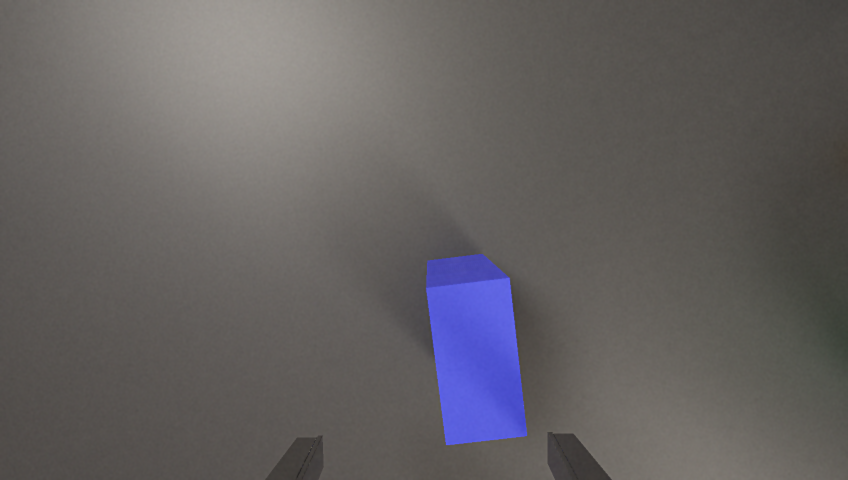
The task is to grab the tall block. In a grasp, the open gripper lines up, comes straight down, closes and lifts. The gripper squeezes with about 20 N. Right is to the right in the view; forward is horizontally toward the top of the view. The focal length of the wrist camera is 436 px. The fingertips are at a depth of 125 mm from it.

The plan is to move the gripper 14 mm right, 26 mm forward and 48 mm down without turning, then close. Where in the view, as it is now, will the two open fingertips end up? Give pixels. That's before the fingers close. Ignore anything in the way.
[386, 317] and [550, 314]

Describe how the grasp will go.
It's held firmly, and lifts cleanly.

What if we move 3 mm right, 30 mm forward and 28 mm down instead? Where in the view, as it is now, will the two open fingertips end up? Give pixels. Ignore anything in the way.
[349, 321] and [534, 318]

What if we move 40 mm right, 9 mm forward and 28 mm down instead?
[456, 381] and [641, 378]

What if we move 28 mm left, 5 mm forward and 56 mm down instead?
[288, 363] and [442, 360]

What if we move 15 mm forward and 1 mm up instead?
[321, 401] and [549, 398]

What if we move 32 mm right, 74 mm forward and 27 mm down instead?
[434, 193] and [627, 188]

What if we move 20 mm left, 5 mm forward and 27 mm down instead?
[285, 392] and [469, 389]

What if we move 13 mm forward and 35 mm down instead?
[346, 362] and [522, 359]

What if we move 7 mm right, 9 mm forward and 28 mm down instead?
[361, 380] and [545, 376]
